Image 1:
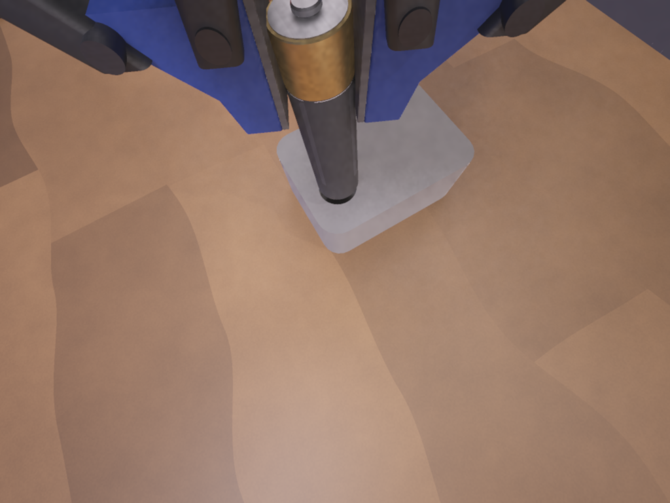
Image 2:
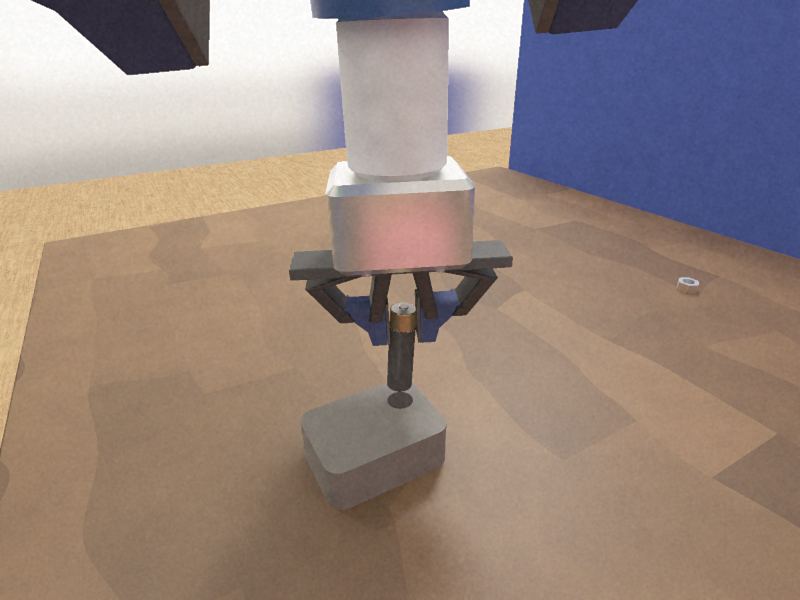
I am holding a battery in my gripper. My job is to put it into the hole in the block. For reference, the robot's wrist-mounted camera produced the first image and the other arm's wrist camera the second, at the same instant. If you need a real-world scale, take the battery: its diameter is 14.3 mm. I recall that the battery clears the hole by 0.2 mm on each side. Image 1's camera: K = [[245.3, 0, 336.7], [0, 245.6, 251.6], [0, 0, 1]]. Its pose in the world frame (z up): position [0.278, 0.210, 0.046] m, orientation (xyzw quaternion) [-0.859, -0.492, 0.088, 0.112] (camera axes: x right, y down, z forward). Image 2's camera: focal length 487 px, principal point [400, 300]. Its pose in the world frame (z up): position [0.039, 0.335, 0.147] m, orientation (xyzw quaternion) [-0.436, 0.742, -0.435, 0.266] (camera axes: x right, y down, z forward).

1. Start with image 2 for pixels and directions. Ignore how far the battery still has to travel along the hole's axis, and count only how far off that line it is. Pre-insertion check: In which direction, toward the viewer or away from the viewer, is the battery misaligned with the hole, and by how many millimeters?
Away from the viewer, 3 mm

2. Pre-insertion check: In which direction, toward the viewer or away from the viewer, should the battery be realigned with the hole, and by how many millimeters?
Toward the viewer, 3 mm

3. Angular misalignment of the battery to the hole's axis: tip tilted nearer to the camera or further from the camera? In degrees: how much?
0°

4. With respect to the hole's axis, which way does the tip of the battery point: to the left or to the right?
Left

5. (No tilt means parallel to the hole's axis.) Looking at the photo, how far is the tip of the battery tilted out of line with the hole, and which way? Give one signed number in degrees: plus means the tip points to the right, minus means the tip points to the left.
-3°

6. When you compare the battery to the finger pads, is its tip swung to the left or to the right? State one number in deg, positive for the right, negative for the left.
-4
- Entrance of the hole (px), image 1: [337, 187]
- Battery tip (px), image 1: [338, 181]
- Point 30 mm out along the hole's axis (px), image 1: [333, 128]
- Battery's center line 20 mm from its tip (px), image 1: [330, 142]
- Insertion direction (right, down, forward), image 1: [0.04, 0.28, 0.96]
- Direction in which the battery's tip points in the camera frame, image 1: [0.10, 0.27, 0.96]
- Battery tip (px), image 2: [399, 384]
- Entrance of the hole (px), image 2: [400, 400]
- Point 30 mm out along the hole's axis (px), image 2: [399, 357]
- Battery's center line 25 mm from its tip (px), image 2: [401, 348]
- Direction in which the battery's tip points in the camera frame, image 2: [-0.05, 0.88, 0.47]
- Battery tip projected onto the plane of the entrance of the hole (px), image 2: [399, 396]
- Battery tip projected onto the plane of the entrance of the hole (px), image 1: [338, 194]
